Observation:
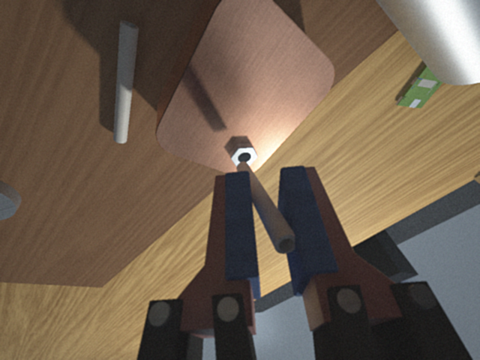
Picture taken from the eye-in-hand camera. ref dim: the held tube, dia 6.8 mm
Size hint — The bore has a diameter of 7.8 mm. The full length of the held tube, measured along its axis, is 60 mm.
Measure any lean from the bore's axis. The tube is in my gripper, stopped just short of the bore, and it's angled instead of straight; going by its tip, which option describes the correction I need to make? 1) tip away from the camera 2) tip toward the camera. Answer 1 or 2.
2

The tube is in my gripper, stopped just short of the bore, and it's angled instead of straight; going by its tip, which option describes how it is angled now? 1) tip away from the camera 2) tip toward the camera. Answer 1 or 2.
1

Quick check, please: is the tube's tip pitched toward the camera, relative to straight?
No

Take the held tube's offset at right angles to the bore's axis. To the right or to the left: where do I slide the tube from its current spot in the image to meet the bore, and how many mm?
To the right, 2.6 mm

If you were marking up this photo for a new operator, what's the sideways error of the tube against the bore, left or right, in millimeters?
Left, 2.6 mm

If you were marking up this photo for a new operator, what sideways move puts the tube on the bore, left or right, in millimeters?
Right, 2.6 mm
